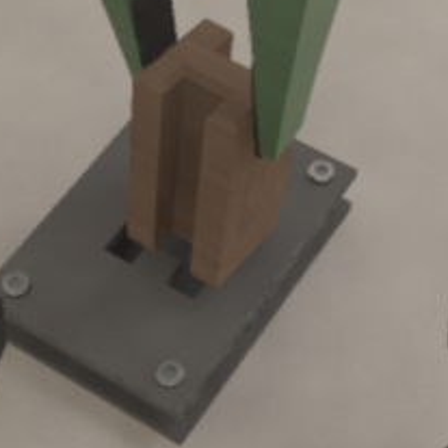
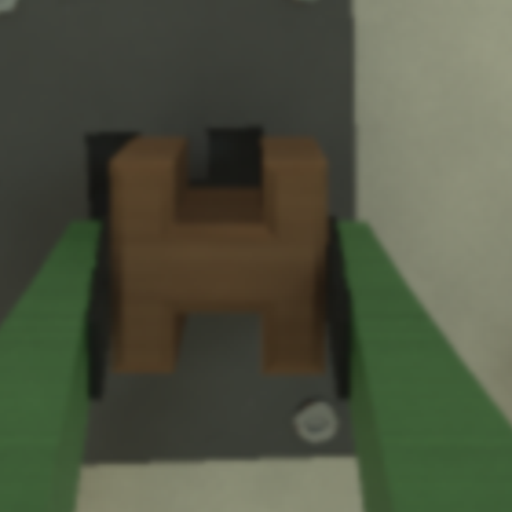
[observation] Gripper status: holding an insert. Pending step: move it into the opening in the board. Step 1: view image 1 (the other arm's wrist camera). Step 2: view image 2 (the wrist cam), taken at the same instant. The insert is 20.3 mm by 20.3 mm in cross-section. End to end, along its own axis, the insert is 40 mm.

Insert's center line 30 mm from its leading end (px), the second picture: (220, 257)
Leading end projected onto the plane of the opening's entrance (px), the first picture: (203, 248)
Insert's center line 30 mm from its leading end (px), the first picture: (215, 114)
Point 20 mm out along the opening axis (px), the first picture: (175, 172)
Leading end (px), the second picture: (224, 224)
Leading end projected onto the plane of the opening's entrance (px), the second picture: (224, 213)
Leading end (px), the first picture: (202, 234)
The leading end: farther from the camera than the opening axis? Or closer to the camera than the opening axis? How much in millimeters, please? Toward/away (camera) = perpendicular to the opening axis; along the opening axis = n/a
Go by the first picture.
Closer, 3.1 mm
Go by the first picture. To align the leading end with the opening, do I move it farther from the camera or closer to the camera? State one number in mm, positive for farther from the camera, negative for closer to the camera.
+3.1
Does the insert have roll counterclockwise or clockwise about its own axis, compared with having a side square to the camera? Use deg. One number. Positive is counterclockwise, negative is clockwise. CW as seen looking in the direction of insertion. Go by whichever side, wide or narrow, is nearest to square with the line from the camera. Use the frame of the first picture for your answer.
-31
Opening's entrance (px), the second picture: (178, 216)
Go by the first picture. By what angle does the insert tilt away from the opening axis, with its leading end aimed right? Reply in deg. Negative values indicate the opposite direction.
-5
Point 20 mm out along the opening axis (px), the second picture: (172, 265)
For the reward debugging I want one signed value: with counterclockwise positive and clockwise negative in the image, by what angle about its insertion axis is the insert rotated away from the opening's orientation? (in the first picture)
-2°
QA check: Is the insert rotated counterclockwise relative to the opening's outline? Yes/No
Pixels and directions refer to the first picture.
No
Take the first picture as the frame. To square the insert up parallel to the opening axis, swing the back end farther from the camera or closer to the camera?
Closer
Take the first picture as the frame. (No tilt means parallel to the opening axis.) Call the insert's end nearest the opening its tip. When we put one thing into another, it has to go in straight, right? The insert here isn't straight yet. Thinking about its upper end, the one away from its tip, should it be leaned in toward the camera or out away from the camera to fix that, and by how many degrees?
In toward the camera, 8 degrees.
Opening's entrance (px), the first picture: (178, 235)
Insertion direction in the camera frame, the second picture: [0.01, -0.31, 0.95]
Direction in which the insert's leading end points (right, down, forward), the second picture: [0.02, -0.15, 0.99]
